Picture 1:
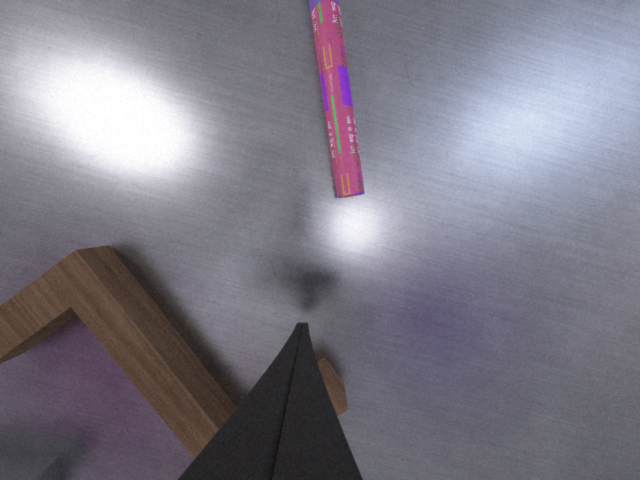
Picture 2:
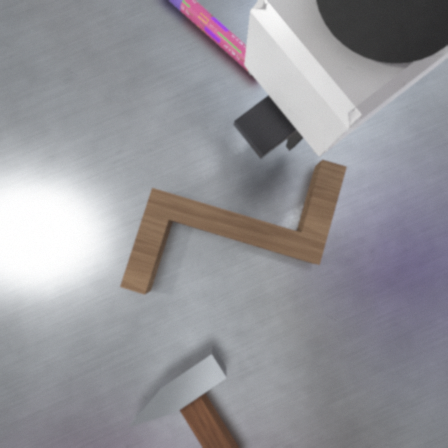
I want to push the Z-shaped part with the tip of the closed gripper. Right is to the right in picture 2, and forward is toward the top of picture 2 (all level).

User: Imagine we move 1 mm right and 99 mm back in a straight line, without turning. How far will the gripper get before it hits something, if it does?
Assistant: About 73 mm
